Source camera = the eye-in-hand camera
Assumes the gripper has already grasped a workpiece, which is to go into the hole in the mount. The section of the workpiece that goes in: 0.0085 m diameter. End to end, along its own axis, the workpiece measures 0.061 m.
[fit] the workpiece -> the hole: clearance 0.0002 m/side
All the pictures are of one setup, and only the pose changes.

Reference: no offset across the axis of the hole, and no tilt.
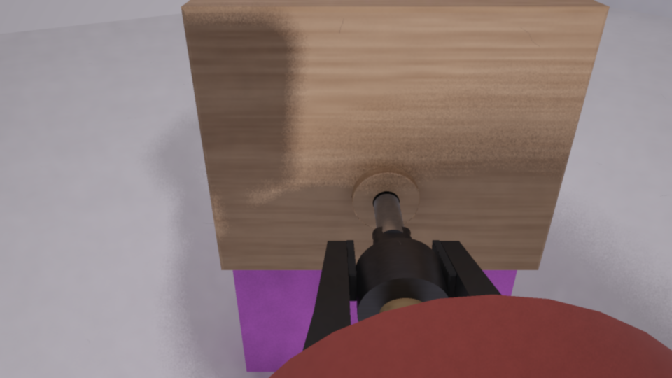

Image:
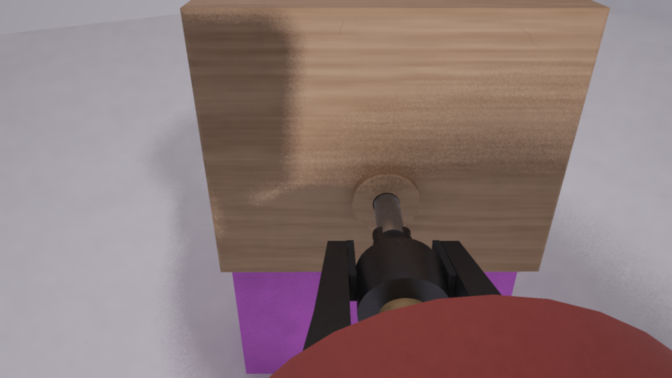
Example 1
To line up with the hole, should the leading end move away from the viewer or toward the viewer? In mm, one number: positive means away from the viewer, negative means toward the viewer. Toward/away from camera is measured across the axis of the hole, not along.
0
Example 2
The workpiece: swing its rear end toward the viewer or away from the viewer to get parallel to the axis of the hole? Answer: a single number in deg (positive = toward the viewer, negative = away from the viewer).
0
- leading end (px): (386, 204)
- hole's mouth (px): (386, 204)
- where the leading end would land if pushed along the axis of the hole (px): (386, 203)

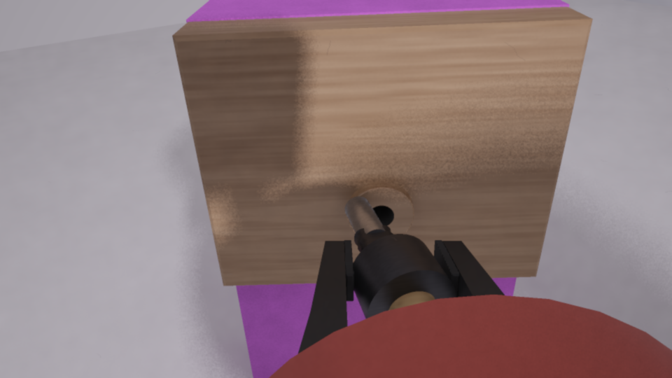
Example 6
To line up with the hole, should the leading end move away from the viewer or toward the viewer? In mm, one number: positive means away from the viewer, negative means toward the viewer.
6
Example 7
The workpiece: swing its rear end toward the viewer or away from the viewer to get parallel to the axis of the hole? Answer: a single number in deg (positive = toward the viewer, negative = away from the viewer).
0
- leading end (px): (356, 207)
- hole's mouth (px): (381, 216)
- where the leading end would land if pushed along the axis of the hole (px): (356, 204)

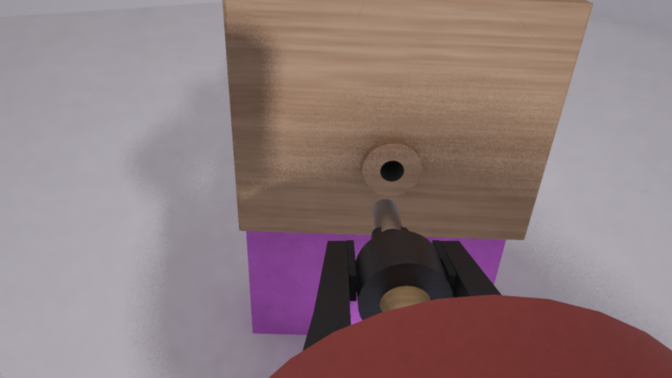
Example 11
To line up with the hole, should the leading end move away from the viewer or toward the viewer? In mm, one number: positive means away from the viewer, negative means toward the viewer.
-1
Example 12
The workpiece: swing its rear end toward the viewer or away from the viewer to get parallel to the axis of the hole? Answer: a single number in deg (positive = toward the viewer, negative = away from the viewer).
-6
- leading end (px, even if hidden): (384, 209)
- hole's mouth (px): (392, 171)
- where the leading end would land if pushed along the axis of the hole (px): (379, 174)

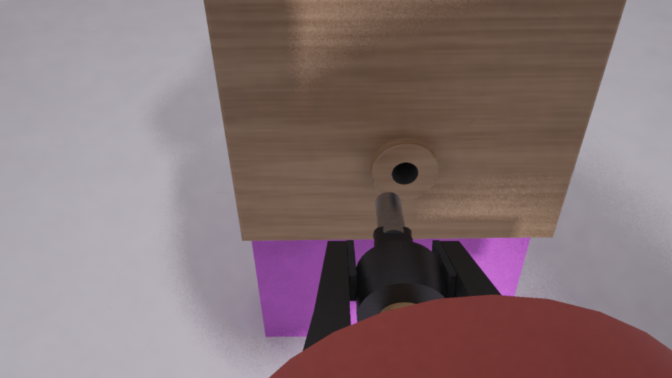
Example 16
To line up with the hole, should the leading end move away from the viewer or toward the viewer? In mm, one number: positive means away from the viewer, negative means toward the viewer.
-4
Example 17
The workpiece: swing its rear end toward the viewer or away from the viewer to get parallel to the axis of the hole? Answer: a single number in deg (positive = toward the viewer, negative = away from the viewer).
-2
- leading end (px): (387, 202)
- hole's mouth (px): (405, 173)
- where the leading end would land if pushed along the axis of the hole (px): (385, 187)

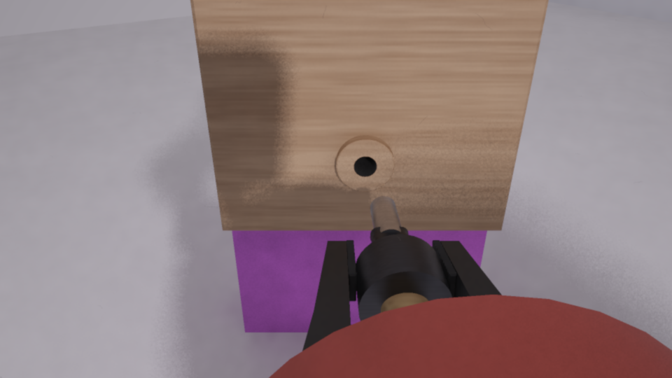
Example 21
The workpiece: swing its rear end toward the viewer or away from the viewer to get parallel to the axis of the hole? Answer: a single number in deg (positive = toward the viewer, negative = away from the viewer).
-2
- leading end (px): (382, 206)
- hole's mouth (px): (365, 166)
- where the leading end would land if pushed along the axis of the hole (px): (376, 165)

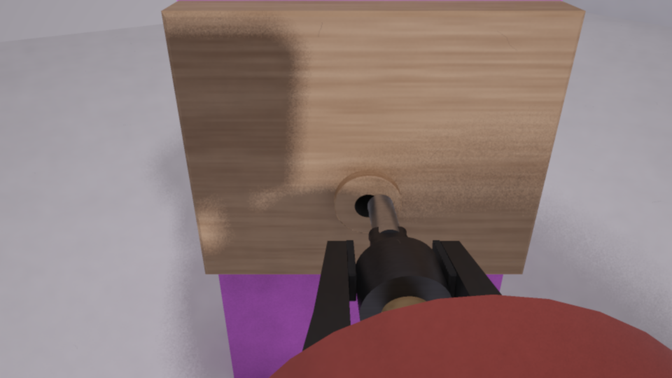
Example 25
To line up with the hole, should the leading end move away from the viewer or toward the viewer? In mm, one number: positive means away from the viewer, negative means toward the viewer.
0
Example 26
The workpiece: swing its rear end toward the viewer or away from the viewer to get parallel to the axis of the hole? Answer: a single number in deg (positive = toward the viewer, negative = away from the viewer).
1
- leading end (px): (380, 204)
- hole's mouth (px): (368, 206)
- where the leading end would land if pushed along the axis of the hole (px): (379, 203)
